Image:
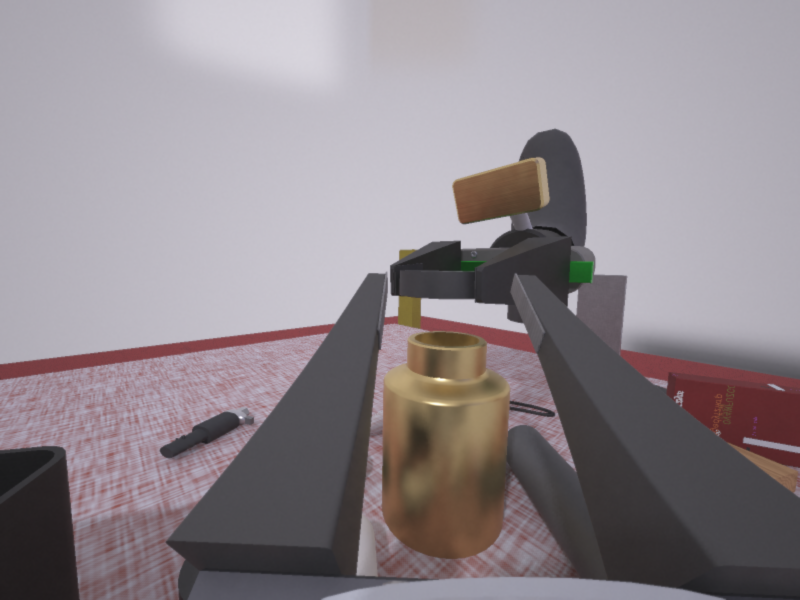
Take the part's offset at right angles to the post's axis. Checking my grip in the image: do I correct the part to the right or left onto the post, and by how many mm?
Right, 3 mm
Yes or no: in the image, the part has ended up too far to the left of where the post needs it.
Yes
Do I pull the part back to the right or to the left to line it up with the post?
right
